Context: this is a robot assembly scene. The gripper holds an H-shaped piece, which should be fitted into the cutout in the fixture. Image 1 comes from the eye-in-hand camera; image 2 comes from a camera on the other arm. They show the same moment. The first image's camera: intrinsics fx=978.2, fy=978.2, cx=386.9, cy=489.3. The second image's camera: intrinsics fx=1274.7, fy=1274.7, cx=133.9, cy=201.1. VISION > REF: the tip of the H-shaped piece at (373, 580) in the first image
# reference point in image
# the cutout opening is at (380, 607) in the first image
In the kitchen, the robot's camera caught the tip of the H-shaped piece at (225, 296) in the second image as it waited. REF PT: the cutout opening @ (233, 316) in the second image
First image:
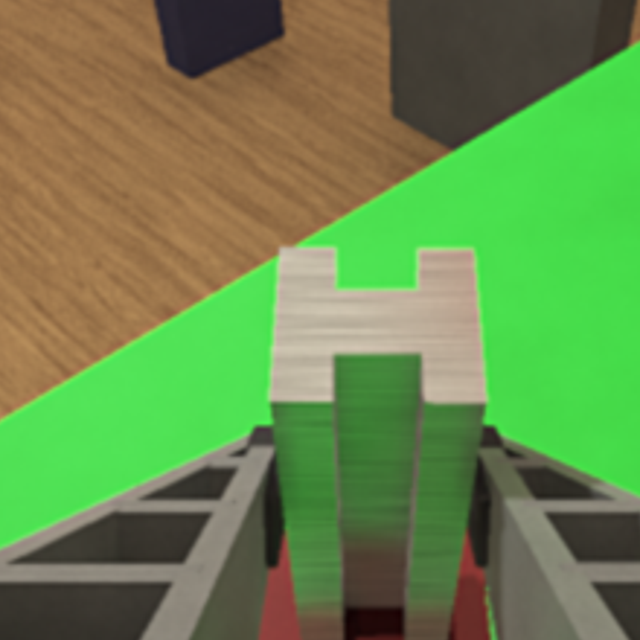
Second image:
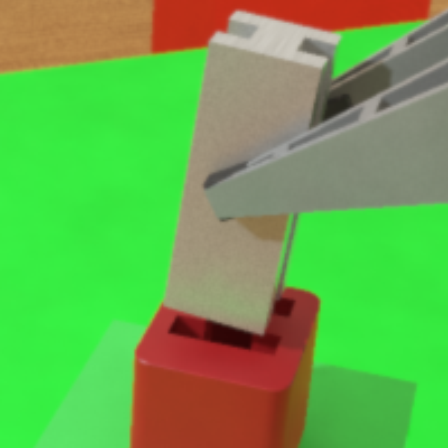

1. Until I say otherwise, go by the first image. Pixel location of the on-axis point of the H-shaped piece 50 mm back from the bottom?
(376, 411)
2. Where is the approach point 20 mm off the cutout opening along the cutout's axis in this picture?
(377, 545)
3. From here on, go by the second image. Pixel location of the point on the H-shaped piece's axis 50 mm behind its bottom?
(262, 112)
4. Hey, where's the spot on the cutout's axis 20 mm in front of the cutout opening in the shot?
(239, 246)
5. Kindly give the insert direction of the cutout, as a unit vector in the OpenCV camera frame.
[-0.04, 0.89, 0.46]
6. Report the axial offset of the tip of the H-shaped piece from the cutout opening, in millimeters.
5.8 mm
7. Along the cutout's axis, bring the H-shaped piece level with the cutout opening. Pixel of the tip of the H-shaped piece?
(224, 316)
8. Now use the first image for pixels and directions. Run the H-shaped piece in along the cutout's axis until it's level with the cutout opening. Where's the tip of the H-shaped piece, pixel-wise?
(374, 597)
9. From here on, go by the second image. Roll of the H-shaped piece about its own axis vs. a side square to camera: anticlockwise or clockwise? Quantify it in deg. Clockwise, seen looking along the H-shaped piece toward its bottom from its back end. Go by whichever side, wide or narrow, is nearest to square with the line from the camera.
clockwise, 9 degrees
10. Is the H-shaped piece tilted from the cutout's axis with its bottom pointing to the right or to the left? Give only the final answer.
left
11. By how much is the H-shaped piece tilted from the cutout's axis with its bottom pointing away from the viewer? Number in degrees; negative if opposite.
-1
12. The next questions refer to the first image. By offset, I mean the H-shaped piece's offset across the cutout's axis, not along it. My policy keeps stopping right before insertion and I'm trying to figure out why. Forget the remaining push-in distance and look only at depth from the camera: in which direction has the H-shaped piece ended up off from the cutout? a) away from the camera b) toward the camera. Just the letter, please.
a
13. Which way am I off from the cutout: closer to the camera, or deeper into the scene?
Deeper into the scene.
